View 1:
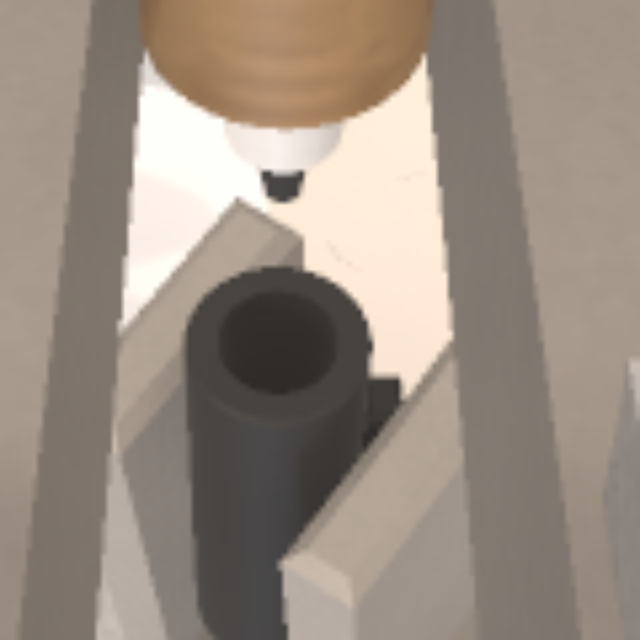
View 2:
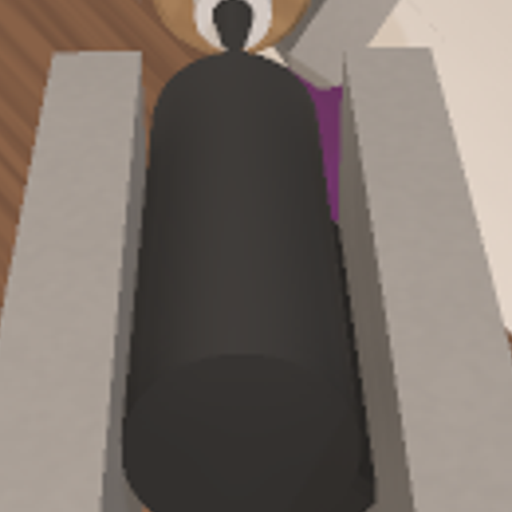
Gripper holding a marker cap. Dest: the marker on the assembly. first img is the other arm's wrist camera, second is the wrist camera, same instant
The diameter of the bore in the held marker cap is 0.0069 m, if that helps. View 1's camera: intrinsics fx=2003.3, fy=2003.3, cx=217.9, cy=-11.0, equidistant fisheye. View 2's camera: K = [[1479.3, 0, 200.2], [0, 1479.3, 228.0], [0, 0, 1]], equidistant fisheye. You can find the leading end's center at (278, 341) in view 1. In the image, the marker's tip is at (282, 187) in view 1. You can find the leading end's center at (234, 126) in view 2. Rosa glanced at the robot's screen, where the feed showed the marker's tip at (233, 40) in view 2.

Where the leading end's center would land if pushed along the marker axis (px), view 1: (280, 186)
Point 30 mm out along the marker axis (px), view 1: (277, 469)
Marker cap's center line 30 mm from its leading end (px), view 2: (239, 400)
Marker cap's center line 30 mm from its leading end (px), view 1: (272, 569)
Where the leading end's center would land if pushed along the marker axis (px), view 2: (232, 40)
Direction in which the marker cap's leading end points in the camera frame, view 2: [0.01, -0.49, 0.87]
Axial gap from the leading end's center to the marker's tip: 15 mm
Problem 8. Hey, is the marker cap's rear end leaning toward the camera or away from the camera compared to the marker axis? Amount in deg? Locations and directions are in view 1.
0 deg
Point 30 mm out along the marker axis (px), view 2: (239, 242)
